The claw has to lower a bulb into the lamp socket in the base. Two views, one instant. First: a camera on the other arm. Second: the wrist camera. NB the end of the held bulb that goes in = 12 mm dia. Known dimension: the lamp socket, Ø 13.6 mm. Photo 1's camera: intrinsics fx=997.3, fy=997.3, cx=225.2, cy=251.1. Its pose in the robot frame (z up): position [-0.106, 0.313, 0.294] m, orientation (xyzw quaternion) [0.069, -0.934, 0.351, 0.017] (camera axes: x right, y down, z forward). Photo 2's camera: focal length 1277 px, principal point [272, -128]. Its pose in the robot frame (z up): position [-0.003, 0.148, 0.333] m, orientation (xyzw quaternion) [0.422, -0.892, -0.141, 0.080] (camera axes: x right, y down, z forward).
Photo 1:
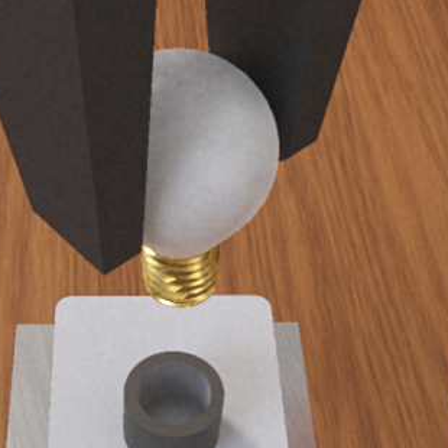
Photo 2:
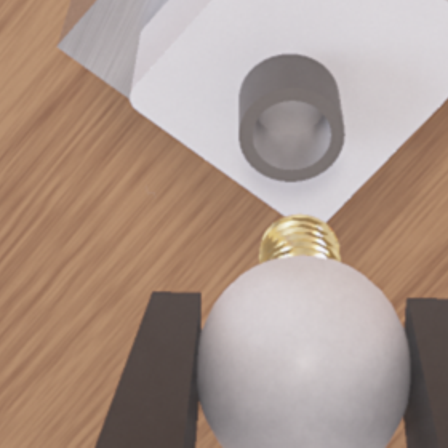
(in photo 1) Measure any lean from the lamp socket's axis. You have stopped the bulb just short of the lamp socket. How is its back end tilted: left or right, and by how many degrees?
Left, 3°
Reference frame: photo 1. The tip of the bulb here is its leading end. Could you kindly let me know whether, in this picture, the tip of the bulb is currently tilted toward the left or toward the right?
The tip is tilted toward the right.
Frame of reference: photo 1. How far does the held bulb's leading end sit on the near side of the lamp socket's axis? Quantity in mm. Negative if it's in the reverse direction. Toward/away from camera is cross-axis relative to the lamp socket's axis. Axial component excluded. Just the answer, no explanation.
0
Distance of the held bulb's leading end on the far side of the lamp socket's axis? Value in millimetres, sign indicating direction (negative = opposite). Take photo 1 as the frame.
0
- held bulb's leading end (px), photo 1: [181, 280]
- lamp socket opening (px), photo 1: [174, 392]
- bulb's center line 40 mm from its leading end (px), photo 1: [177, 79]
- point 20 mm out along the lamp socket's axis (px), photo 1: [178, 327]
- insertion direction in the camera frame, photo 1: [-0.08, 0.65, 0.75]
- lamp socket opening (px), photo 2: [291, 135]
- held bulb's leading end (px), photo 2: [299, 247]
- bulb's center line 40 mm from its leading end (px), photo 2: [305, 433]
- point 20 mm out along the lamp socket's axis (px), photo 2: [296, 201]
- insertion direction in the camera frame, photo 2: [-0.02, -0.32, 0.95]
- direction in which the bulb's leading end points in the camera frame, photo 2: [0.00, -0.27, 0.96]
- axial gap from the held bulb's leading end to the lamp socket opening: 32 mm
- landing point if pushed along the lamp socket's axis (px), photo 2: [291, 135]
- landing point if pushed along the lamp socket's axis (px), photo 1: [173, 392]
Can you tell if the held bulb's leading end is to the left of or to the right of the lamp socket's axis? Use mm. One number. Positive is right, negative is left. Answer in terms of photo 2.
0
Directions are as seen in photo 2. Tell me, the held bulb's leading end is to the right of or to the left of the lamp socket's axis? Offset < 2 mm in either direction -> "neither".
neither
